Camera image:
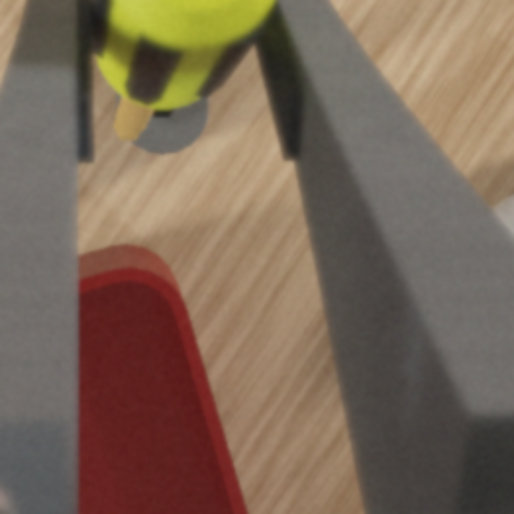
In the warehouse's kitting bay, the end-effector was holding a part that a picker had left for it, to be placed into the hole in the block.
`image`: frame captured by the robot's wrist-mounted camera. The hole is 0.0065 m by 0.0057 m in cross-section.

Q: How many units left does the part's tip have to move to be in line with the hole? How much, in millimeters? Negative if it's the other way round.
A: -6.8
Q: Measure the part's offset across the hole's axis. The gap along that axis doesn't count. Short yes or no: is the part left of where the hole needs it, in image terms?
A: Yes
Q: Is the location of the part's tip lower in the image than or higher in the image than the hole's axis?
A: lower
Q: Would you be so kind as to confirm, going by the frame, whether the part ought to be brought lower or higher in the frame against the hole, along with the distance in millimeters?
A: Higher, 4.4 mm
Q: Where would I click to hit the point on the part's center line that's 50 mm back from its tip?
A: (145, 84)
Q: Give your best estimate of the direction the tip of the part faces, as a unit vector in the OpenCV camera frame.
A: [-0.02, 0.25, 0.97]
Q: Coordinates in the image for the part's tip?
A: (128, 127)
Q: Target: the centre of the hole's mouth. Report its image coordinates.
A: (161, 103)
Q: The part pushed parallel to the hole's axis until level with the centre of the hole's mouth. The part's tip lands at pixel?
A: (127, 125)
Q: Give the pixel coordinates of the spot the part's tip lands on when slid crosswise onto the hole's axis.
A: (162, 104)
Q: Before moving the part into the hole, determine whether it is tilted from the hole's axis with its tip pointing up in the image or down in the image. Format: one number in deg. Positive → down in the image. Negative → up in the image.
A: +11.1
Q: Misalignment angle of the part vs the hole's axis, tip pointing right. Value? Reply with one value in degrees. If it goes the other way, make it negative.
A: -1.5
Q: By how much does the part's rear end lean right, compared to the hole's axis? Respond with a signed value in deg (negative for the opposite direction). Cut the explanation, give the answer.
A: +1.5
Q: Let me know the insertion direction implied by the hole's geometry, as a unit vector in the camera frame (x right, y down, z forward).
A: [0.00, 0.06, 1.00]
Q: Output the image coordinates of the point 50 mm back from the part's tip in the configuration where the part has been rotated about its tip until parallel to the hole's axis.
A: (137, 146)
